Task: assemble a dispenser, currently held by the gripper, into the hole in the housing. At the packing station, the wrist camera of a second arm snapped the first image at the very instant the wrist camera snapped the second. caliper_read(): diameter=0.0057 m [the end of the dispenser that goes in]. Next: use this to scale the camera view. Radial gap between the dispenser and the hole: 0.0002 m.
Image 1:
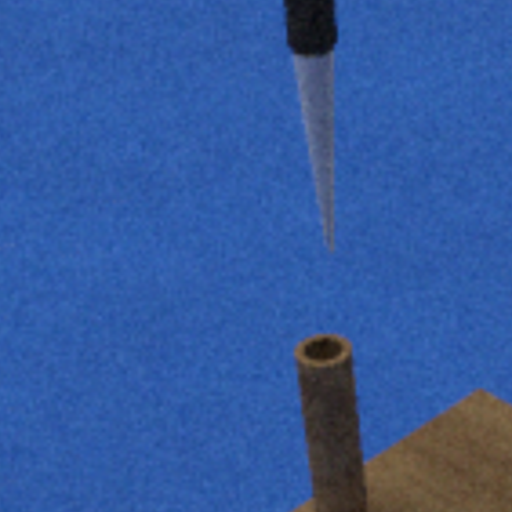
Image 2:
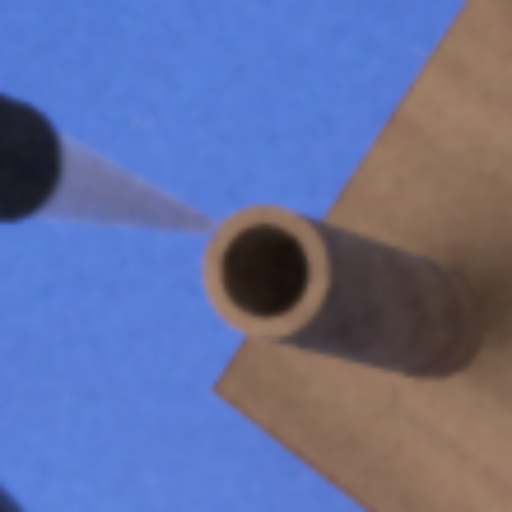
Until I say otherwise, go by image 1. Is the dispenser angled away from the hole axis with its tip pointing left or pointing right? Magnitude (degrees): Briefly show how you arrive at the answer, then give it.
Tip at (330, 250)
30 mm back along its center line: (313, 55)
If it were straight, that would be at (313, 55)
The difference has a component of 0.0 px left
At about 7.47 px/mm, that's 0.0 / 7.47 = 0.0 mm
Its back end leans asin(0.0 / 30) = 0° that way
So: 0 degrees
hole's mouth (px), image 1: (323, 349)
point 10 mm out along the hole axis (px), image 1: (317, 292)
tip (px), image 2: (211, 227)
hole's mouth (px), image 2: (264, 270)
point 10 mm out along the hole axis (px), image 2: (211, 254)
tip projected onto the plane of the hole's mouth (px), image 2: (300, 256)
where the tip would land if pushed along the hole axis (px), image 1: (340, 346)
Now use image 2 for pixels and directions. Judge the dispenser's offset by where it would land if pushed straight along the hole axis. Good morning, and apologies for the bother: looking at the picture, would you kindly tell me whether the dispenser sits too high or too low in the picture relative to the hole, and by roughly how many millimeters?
Too high, by 1.6 mm
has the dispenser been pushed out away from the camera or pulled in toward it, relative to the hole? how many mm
pulled in toward the camera, 2.1 mm
